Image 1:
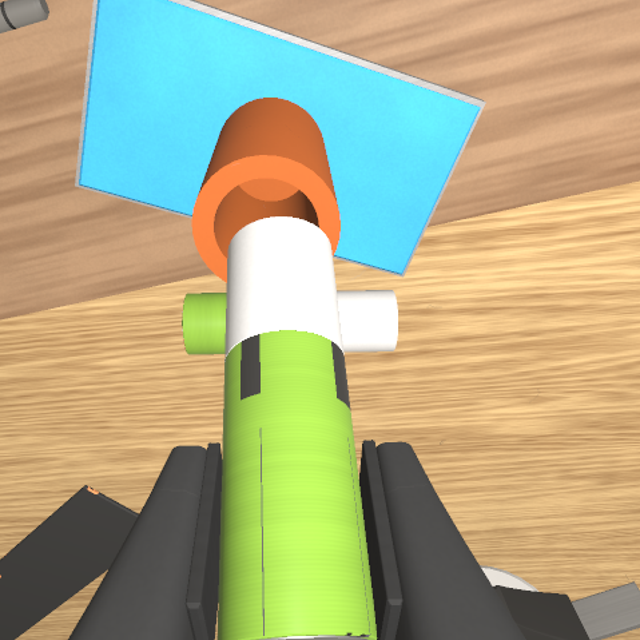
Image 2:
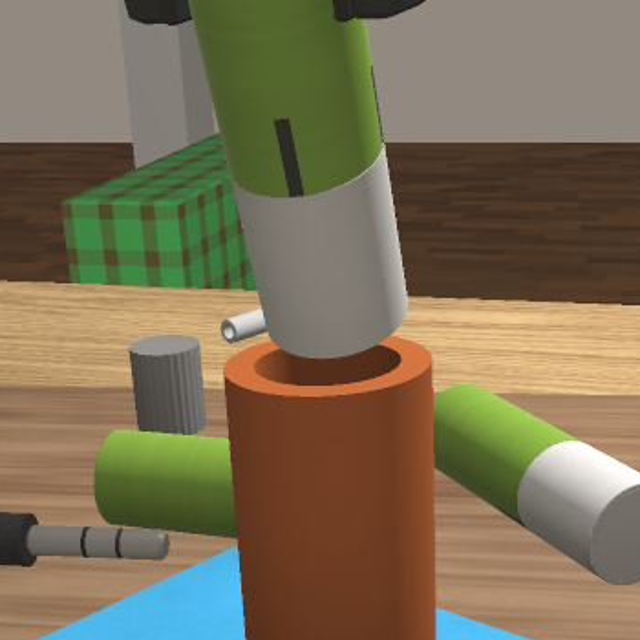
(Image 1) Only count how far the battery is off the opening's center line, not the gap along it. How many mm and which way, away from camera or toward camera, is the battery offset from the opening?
1.7 mm away from the camera.
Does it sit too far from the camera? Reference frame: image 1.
Yes.
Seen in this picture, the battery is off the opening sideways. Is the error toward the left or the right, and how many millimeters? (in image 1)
Toward the right, 2.9 mm
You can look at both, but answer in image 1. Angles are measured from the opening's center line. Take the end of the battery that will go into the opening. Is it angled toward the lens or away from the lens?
Toward the lens
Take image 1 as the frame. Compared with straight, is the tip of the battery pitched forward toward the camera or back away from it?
The tip is pitched forward toward the camera.
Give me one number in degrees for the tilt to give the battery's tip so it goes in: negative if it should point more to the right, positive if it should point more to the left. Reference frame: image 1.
-3.0°
